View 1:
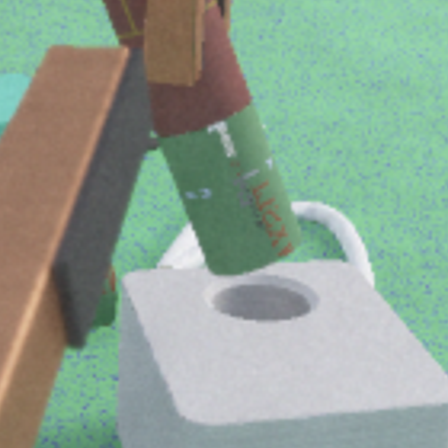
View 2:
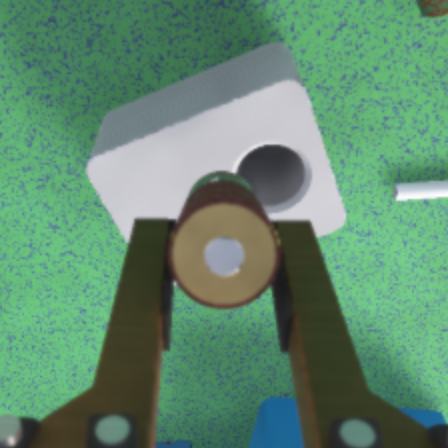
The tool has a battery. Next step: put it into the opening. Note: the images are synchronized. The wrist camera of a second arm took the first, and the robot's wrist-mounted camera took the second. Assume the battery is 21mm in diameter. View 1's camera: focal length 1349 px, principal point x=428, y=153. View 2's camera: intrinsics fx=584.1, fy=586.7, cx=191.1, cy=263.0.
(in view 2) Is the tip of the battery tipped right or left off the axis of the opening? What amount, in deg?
Left, 2°
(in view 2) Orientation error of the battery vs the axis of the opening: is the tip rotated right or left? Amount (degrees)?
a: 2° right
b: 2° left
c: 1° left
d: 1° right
b
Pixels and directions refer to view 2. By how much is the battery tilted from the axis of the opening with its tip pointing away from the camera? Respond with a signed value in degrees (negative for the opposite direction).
23
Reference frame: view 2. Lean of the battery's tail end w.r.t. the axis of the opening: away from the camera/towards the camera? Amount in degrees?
Towards, 23°
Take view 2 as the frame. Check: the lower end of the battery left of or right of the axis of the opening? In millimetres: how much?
Left, 16.3 mm
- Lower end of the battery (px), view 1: x=256, y=254
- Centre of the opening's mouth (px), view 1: x=261, y=296
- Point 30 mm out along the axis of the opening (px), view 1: x=270, y=171
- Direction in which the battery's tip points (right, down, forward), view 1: [0.30, 0.91, 0.30]
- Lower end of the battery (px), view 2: x=221, y=206
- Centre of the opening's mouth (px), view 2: x=270, y=178
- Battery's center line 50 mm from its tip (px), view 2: x=222, y=235
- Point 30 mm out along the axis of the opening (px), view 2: x=280, y=229
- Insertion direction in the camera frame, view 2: [0.02, -0.59, 0.80]
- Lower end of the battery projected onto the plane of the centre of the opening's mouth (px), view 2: x=220, y=179
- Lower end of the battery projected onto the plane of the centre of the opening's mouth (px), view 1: x=251, y=327
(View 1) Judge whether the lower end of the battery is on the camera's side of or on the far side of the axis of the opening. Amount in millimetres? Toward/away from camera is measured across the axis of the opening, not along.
Camera's side, 16.4 mm
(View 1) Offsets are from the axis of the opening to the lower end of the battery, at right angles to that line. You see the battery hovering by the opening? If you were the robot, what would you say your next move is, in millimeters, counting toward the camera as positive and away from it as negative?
-16.4 mm
